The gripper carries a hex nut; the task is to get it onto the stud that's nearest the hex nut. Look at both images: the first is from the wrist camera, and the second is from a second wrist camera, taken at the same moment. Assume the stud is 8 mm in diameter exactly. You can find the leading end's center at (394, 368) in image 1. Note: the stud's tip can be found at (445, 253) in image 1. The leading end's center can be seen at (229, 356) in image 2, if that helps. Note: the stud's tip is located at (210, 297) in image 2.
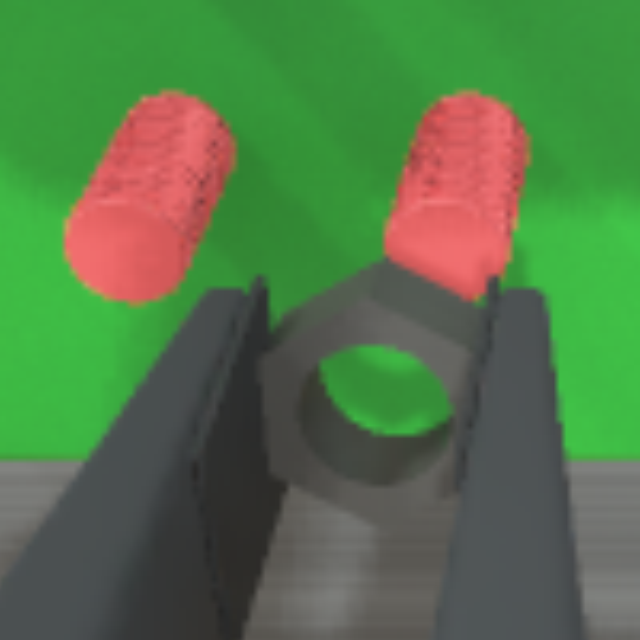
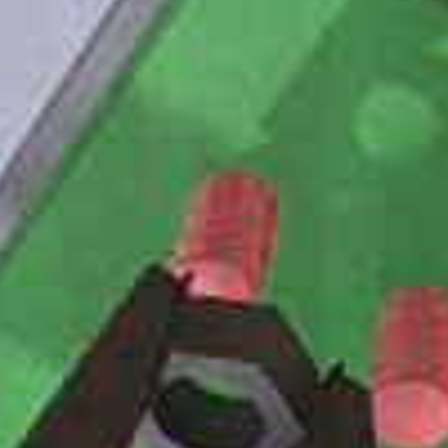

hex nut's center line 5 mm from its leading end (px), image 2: (214, 401)
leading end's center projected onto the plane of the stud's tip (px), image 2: (247, 290)
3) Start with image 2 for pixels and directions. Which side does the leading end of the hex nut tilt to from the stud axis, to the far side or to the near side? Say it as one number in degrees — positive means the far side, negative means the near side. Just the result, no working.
-9
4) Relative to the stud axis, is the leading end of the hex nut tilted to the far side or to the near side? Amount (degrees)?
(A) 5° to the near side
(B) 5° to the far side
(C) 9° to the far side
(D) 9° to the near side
D
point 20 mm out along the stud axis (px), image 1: (400, 436)
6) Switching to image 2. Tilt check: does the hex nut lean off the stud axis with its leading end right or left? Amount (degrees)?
3° right
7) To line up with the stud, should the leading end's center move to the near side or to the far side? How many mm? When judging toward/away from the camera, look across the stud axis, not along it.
1.7 mm to the far side
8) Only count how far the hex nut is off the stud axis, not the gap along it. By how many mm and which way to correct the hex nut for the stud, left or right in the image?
2.7 mm left
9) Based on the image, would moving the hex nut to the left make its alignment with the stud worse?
No
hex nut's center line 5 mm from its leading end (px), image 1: (380, 403)
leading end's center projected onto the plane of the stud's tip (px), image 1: (416, 286)
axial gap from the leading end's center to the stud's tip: 9.5 mm
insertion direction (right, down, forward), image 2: [0.01, -0.57, 0.82]
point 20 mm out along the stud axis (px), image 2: (166, 446)
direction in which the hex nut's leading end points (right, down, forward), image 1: [0.01, -0.38, 0.92]
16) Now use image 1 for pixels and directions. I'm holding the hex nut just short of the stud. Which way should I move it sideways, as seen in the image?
Right.
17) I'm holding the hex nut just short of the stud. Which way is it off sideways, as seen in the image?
Left.
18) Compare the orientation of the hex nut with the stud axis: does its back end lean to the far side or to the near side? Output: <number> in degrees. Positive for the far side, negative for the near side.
-9
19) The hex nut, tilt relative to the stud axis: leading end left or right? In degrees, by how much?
3° right
